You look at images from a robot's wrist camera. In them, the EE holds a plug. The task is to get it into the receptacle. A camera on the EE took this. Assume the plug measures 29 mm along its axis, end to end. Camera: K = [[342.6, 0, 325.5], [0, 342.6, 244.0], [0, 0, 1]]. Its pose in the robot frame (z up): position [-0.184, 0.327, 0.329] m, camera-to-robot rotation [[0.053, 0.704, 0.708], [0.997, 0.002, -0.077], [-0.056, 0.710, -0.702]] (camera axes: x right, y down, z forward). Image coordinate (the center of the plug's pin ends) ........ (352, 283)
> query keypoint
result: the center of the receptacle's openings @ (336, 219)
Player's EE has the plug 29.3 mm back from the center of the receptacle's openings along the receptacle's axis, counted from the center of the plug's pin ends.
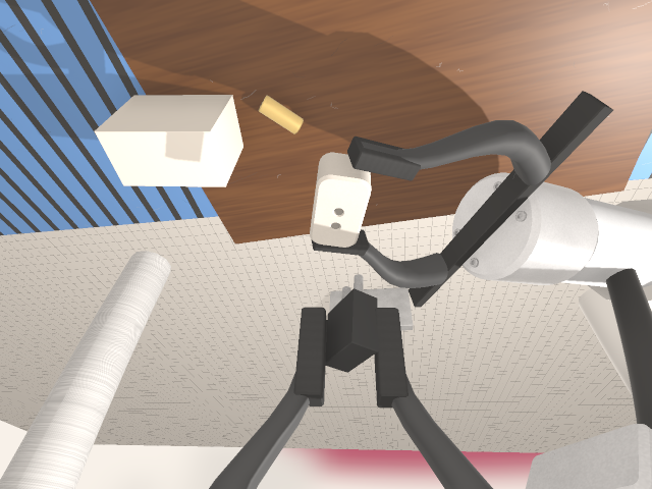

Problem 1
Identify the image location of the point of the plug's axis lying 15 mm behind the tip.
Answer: (351, 319)

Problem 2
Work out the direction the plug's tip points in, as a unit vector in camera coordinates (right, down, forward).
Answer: [0.08, -0.70, 0.71]

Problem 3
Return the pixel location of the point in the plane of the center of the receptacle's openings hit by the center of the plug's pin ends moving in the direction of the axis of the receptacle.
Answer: (352, 226)

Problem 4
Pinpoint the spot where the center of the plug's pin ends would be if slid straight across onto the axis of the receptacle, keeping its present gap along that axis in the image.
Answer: (333, 276)

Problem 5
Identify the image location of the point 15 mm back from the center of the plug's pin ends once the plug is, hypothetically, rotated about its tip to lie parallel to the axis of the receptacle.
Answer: (352, 320)

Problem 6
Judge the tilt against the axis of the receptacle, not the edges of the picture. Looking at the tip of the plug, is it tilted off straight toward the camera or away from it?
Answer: Away

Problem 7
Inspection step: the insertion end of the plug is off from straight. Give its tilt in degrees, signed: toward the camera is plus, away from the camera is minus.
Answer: -3°

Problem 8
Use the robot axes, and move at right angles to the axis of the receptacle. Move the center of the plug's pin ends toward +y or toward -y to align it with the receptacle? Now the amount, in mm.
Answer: -y, 6.5 mm

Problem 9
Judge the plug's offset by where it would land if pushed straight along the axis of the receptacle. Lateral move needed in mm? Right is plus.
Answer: -6.6 mm

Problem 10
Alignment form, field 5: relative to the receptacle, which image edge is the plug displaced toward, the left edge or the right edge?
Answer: Right edge

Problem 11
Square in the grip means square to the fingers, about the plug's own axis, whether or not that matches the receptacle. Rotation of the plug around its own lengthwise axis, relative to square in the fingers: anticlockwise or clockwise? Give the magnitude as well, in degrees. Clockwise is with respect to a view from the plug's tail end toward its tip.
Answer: clockwise, 31°

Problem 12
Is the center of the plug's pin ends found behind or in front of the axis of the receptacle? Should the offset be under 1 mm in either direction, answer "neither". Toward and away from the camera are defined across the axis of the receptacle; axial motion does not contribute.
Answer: behind

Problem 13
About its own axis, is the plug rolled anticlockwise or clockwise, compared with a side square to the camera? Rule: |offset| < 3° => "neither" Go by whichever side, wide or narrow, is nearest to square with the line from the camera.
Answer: clockwise

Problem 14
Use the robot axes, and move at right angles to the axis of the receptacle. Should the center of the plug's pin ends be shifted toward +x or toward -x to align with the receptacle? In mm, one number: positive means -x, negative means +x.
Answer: 3.5

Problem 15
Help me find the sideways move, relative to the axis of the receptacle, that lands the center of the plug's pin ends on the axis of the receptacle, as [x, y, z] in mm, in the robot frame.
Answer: [-3.5, -6.5, 0.1]

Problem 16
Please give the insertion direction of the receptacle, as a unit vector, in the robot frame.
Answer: [-0.03, 0.01, -1.00]

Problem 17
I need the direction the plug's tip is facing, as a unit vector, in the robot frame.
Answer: [0.02, 0.03, -1.00]

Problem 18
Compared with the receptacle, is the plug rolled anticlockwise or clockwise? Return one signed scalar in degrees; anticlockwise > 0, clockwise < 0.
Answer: -21

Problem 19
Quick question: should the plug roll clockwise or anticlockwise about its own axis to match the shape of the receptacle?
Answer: anticlockwise
